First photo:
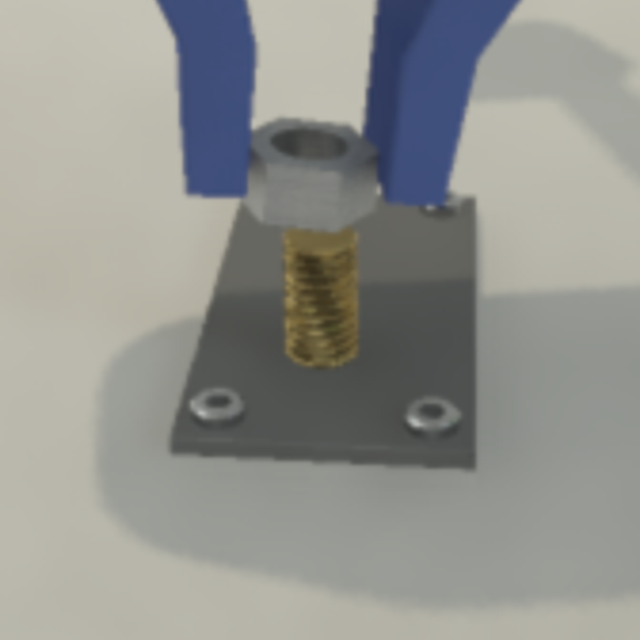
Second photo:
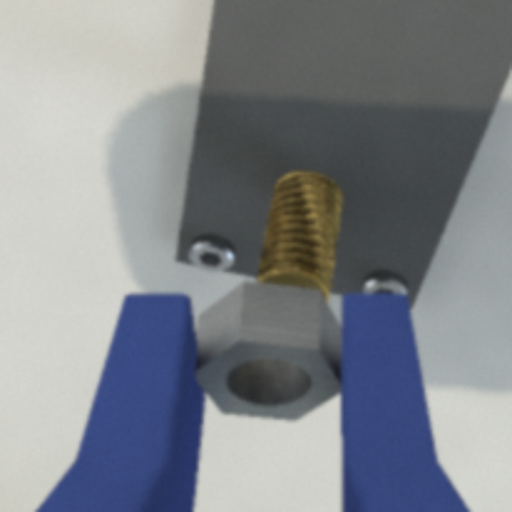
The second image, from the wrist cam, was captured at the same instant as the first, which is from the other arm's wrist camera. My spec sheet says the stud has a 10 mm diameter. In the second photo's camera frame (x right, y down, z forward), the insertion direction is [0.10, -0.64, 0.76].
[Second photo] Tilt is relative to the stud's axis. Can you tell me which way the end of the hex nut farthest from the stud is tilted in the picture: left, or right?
Right
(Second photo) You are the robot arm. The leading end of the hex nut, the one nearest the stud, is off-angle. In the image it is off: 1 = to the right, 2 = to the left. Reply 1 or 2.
2
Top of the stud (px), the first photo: (319, 234)
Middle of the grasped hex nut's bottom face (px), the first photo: (304, 203)
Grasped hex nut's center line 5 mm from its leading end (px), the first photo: (307, 168)
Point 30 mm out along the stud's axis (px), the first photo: (315, 18)
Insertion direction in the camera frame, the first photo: [0.05, 0.94, 0.35]
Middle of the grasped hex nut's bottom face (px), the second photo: (272, 321)
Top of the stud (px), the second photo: (291, 295)
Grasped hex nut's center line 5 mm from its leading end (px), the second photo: (270, 356)
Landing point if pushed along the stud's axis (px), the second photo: (277, 292)
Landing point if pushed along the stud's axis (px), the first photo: (305, 233)
